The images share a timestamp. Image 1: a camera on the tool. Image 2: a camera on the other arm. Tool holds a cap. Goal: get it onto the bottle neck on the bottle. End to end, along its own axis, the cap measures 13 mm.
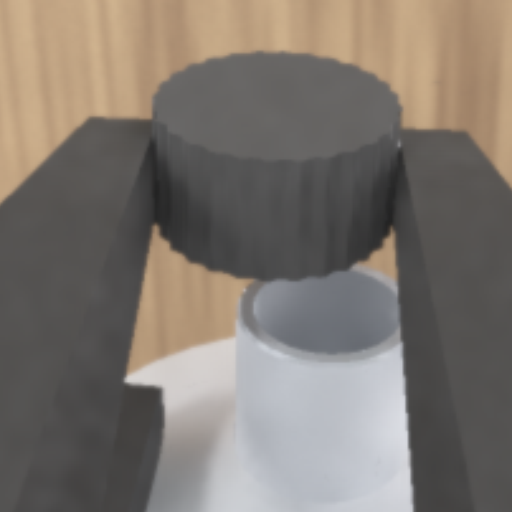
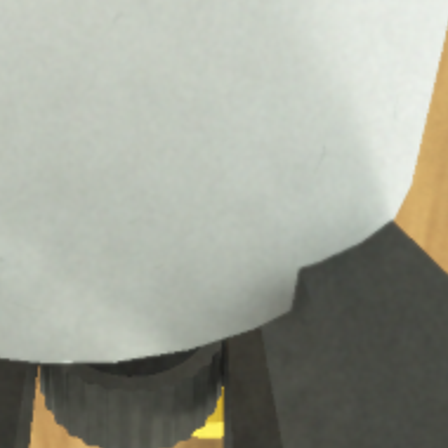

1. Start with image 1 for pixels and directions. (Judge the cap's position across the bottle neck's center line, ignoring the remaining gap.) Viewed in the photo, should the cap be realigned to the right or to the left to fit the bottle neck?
Right
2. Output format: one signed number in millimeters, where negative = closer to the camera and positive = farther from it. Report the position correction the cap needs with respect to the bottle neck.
-3
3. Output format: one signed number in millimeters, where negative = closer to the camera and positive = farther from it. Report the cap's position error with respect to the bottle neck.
3
